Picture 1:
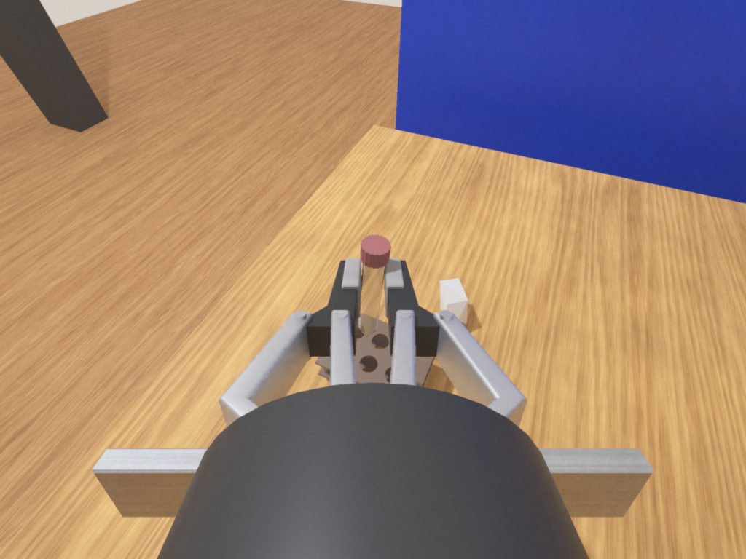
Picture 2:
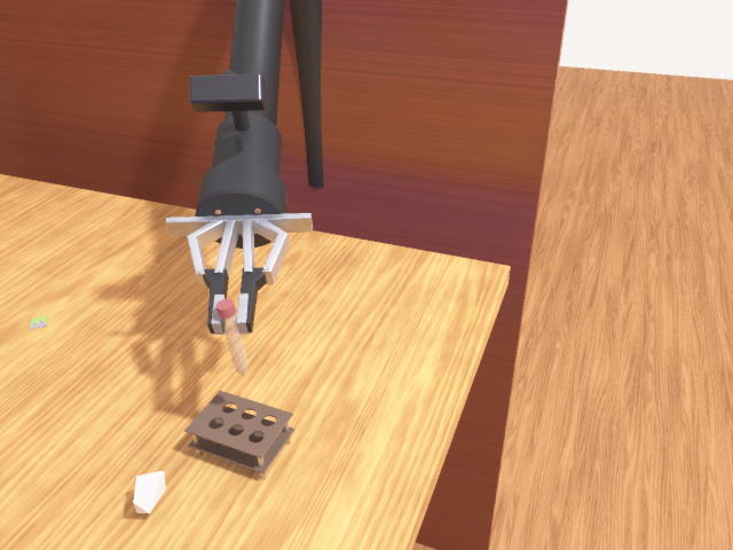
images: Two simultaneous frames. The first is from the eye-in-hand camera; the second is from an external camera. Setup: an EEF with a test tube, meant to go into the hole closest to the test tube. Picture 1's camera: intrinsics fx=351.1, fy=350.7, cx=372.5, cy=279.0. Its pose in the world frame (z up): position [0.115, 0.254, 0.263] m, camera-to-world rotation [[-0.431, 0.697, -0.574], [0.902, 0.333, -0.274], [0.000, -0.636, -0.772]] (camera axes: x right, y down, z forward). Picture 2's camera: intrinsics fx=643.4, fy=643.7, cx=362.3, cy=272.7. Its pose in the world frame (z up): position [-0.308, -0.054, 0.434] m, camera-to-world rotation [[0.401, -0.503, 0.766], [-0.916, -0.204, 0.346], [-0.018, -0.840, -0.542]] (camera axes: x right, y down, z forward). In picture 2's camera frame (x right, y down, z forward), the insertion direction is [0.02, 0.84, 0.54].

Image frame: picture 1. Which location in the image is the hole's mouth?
[368, 363]
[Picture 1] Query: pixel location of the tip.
[367, 334]
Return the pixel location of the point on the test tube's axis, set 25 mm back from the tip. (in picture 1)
[369, 310]
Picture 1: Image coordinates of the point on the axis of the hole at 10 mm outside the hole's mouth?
[368, 357]
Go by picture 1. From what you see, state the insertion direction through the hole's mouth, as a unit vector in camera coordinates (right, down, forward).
[0.00, 0.64, 0.77]
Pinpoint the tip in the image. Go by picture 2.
[243, 375]
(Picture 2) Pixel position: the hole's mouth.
[248, 414]
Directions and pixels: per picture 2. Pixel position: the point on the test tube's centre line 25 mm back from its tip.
[237, 352]
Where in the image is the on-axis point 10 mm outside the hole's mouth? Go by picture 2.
[247, 405]
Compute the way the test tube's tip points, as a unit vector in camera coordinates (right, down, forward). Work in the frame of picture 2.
[0.08, 0.81, 0.58]
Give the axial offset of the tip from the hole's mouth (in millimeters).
43
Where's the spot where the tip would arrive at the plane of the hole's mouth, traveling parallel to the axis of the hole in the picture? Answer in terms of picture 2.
[249, 412]
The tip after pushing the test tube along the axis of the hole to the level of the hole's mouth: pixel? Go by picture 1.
[368, 366]
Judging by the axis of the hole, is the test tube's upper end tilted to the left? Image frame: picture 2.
yes
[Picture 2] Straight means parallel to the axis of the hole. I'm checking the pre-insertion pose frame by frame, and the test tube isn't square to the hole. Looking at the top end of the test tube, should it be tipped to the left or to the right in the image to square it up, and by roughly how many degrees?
To the right, about 4°
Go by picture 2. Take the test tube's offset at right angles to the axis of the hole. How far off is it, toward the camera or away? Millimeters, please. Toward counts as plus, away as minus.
-2 mm
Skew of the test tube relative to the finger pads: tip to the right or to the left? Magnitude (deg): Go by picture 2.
4° right
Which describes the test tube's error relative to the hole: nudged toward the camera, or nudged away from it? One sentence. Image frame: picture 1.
It's nudged toward the camera.
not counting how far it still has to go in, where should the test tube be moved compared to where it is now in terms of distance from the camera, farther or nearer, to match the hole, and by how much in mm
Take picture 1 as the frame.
farther, 2 mm
